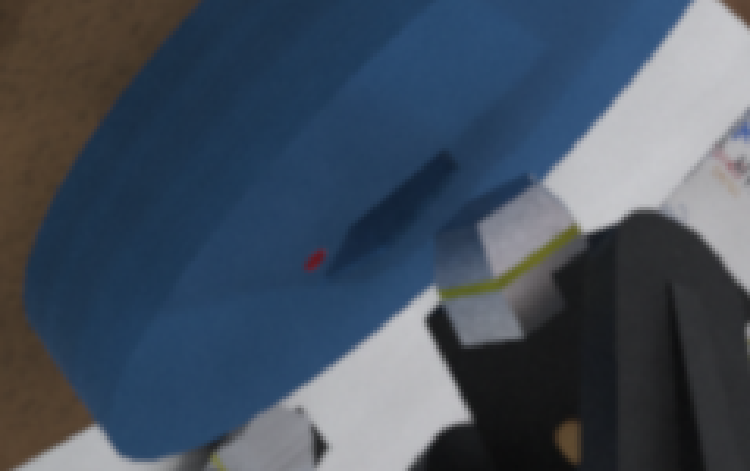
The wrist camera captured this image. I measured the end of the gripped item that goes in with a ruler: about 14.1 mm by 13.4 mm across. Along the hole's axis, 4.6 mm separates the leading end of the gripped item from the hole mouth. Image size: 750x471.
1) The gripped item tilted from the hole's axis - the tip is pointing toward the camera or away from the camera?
toward

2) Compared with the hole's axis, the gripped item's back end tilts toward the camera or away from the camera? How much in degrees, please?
away, 24 degrees
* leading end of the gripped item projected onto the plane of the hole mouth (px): x=455, y=164

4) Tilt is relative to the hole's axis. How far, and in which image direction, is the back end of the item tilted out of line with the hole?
14° to the left

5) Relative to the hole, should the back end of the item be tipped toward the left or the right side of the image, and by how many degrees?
Toward the right side, 14 degrees
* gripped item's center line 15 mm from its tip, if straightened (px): x=604, y=336
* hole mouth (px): x=393, y=217
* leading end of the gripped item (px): x=488, y=203
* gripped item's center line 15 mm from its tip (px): x=566, y=357
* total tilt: 27 degrees
